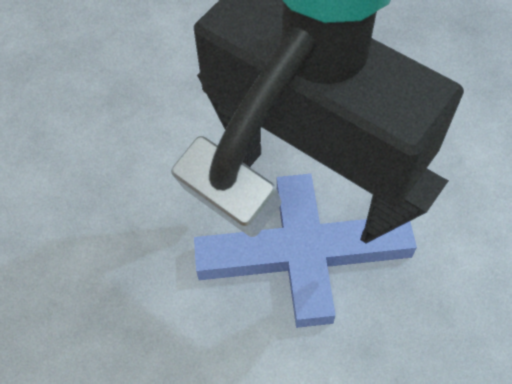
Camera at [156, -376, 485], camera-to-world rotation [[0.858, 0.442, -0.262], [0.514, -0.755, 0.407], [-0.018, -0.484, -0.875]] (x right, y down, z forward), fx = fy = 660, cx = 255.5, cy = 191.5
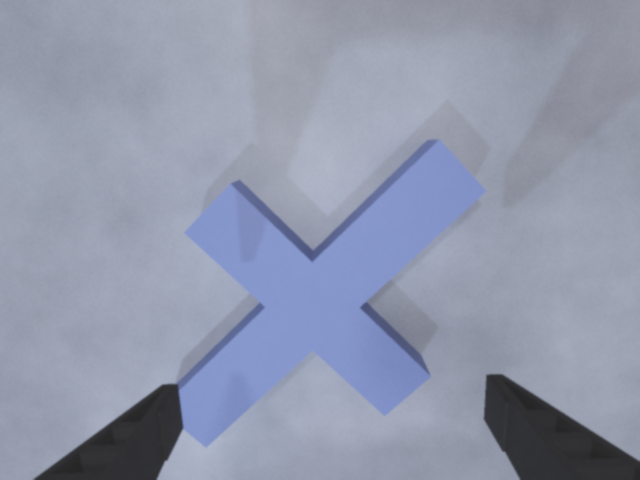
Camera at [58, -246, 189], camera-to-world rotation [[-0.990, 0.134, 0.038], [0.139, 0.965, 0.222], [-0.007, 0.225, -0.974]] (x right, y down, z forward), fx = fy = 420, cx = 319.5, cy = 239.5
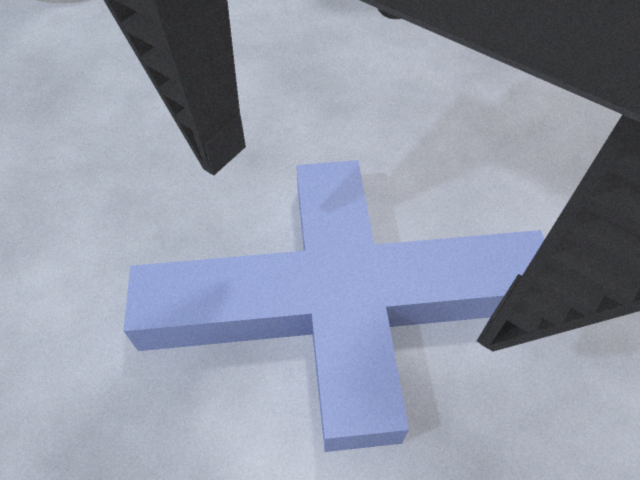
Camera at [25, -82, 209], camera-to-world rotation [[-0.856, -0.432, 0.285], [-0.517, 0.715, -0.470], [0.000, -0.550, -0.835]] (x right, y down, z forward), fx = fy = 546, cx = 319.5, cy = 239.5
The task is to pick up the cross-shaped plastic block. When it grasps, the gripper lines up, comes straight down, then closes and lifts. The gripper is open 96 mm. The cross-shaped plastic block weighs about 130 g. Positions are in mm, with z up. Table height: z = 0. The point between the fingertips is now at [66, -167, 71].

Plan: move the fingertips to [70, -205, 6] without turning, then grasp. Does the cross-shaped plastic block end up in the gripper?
No

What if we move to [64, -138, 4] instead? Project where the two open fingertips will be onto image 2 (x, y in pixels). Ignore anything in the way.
[244, 372] and [441, 366]

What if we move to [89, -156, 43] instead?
[153, 391] and [399, 384]

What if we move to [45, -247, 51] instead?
[214, 138] and [517, 126]

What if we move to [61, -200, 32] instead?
[209, 267] and [457, 259]

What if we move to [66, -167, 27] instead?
[215, 342] and [445, 335]
